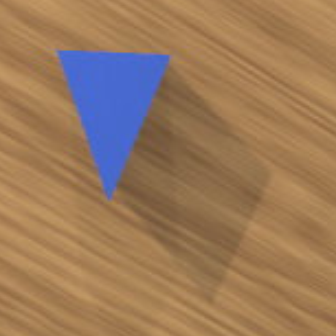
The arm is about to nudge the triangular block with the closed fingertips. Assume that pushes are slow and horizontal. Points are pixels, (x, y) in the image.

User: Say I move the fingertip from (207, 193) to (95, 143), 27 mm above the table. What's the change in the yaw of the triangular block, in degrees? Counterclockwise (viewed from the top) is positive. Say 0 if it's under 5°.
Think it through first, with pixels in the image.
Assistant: In the image, it goes mostly left.
The center of mass is at (113, 102).
The push's line passes below the center of mass.
Pushing left, below the center of mass, turns it clockwise.
Answer: -46
